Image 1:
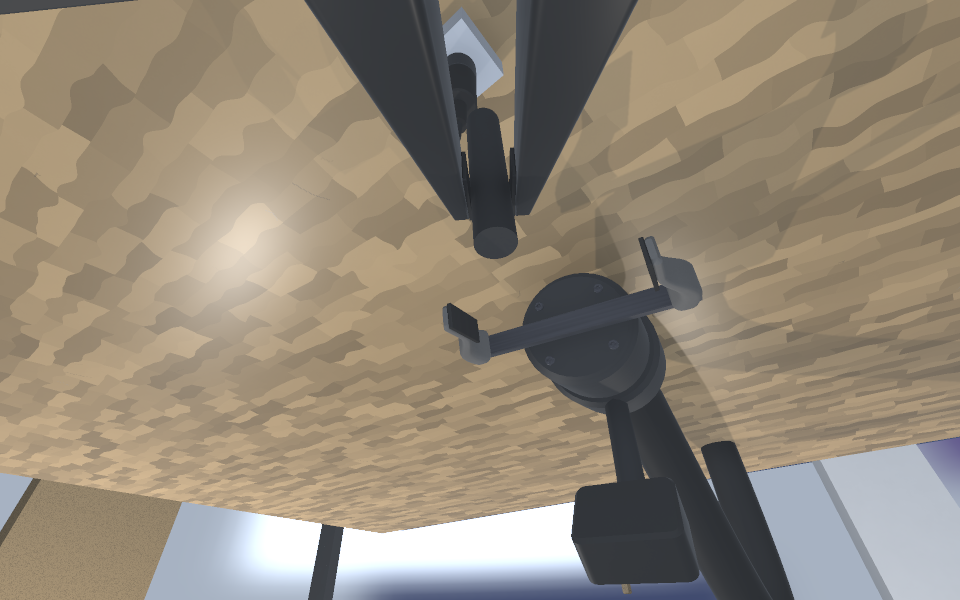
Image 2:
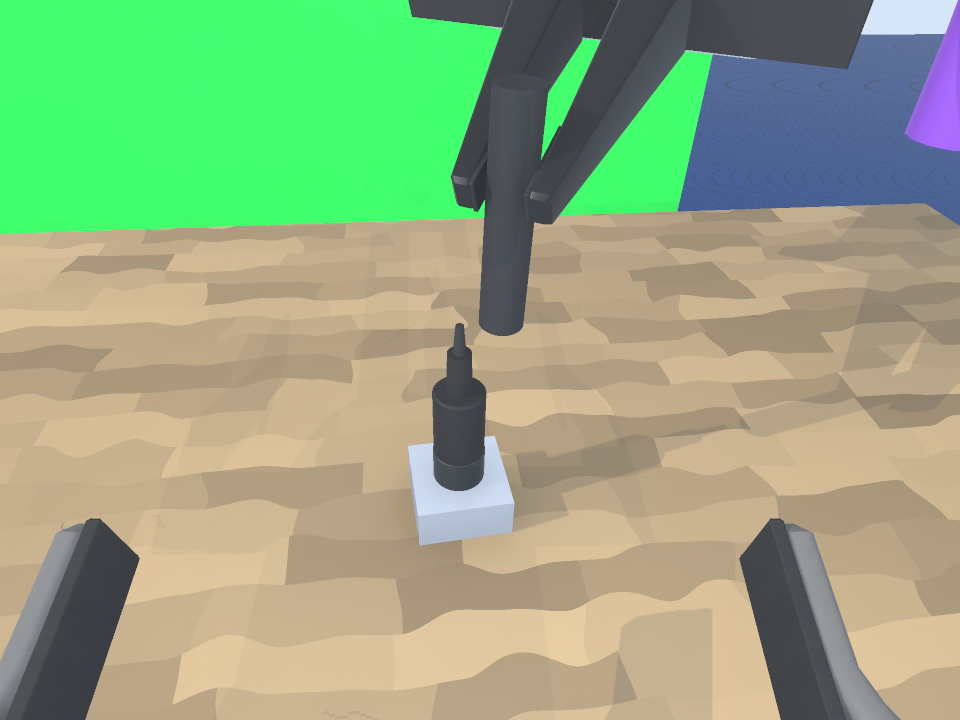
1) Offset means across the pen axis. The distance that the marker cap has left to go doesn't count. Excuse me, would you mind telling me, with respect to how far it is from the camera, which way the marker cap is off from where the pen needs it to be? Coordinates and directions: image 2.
Too far from the camera
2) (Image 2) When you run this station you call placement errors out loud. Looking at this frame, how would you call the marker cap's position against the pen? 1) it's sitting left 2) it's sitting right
2
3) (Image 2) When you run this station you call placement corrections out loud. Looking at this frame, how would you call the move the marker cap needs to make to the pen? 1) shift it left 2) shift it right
1
